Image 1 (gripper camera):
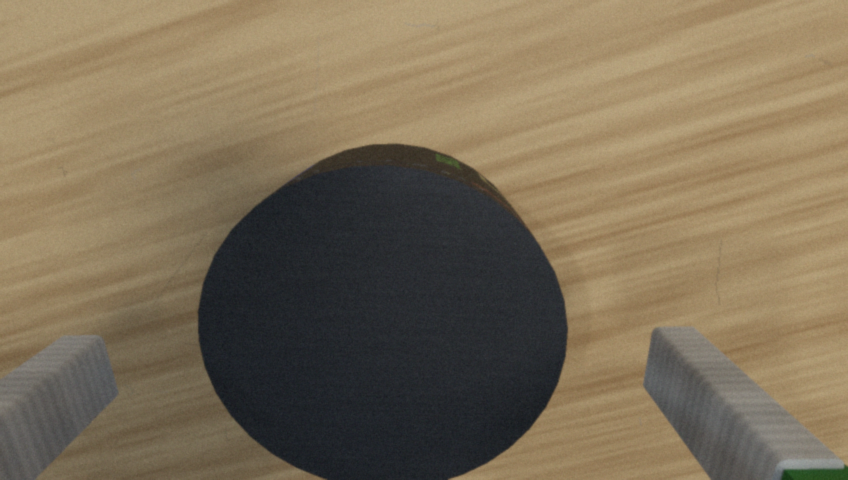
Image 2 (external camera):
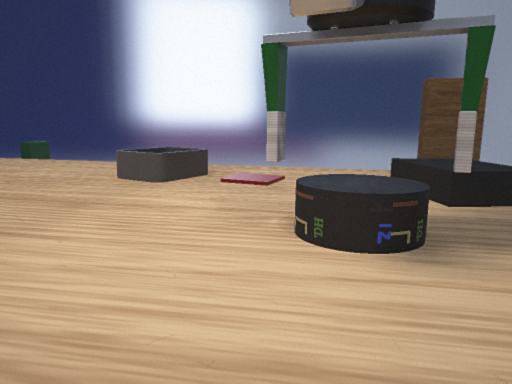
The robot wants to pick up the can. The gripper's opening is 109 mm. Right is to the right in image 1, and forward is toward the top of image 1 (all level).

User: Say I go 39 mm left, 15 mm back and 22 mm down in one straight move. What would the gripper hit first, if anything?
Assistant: The can
